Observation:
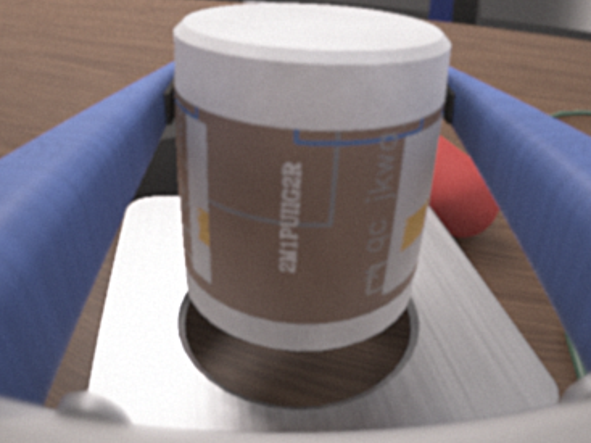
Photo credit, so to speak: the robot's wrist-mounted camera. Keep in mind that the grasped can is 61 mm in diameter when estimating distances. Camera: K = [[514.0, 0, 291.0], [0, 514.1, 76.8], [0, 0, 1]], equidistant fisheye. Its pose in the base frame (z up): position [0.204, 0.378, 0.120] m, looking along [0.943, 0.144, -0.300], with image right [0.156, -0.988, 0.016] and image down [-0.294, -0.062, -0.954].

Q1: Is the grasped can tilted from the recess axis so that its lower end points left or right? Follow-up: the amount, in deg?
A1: 1° left

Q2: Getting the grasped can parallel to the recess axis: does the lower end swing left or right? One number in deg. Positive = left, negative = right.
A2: -1

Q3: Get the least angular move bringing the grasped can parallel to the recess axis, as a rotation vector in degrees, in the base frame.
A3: [-1, -2, 0]

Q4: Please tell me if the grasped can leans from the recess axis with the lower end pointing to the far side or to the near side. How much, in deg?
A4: 2° to the near side

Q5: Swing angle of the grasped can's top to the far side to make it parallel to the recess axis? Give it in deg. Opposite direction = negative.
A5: -2

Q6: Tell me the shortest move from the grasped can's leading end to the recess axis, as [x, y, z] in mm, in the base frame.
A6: [-5.2, -0.9, 0.0]

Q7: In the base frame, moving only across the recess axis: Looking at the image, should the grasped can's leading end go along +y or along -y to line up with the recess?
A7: -y

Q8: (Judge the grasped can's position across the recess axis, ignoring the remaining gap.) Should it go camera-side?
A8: Yes.

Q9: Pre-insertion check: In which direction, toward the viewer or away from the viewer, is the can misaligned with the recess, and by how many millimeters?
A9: Away from the viewer, 5 mm

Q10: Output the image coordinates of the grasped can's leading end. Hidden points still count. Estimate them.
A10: (298, 276)

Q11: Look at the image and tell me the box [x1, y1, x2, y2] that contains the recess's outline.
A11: [184, 247, 411, 403]

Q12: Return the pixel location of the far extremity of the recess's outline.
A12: (300, 247)

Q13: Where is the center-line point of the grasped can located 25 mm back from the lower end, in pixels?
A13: (303, 196)

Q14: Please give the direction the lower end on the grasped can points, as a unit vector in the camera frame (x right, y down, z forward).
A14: [-0.04, 0.96, 0.27]

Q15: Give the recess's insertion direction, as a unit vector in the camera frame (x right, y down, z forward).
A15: [-0.02, 0.95, 0.30]

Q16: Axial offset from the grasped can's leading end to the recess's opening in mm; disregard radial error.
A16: 9 mm

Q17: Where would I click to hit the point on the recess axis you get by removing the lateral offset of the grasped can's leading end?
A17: (299, 288)

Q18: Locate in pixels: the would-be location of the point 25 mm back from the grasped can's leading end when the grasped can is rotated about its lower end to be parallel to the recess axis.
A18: (301, 198)

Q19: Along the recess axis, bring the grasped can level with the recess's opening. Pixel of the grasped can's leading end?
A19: (297, 300)
